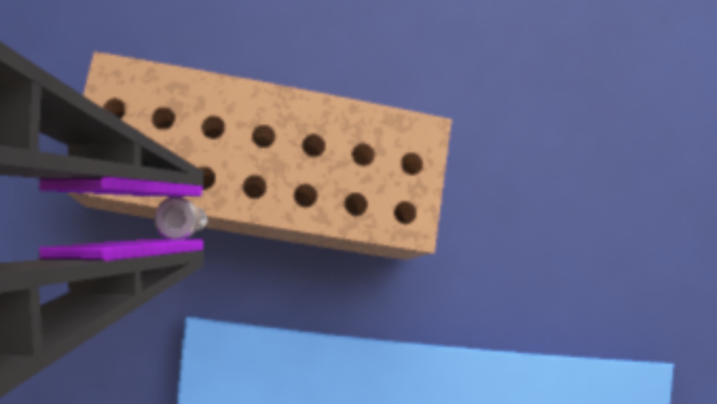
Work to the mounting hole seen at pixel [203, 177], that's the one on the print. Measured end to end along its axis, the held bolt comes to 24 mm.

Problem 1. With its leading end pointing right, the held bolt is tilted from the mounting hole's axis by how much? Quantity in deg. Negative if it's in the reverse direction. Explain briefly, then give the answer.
Leading end at (195, 218)
20 mm back along its center line: (179, 218)
If it were straight, that would be at (191, 206)
The difference has a component of 11.7 px left
At about 5.44 px/mm, that's 11.7 / 5.44 = 2.2 mm
Its upper end leans asin(2.2 / 20) = 6° that way, so its leading end points right
=> 6
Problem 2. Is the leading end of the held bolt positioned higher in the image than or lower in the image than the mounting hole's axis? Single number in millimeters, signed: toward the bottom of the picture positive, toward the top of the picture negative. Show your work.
Leading end at (195, 218), mounting hole at (203, 177)
Gap along the axis ≈ 24.5 mm
Pushed straight in, it lands at (199, 230)
Its miss has a component of 52.4 px toward the bottom of the picture
Scale that way ≈ 4.17 px/mm
Offset = 52.4 / 4.17 = 12.6 mm
=> 12.6
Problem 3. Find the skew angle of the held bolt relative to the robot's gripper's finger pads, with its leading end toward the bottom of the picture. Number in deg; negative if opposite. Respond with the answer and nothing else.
0
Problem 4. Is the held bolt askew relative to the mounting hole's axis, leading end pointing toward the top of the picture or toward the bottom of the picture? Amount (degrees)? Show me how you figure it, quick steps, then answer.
Leading end at (195, 218)
20 mm back along its center line: (179, 218)
If it were straight, that would be at (191, 206)
The difference has a component of 12.1 px toward the bottom of the picture
At about 5.55 px/mm, that's 12.1 / 5.55 = 2.2 mm
Its upper end leans asin(2.2 / 20) = 6° that way, so its leading end points toward the top of the picture
=> 6° up
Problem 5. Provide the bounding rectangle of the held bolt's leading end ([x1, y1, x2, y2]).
[184, 207, 207, 230]
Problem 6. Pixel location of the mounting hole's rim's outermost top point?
(204, 165)
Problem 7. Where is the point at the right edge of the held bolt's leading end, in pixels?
(207, 219)
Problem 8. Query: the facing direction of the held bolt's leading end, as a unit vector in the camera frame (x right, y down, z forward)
[-0.22, 0.02, 0.98]
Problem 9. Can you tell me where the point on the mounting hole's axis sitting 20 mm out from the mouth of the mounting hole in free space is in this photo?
(201, 162)
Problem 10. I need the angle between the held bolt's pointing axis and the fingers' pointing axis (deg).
14
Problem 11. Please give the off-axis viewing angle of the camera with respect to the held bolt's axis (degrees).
9
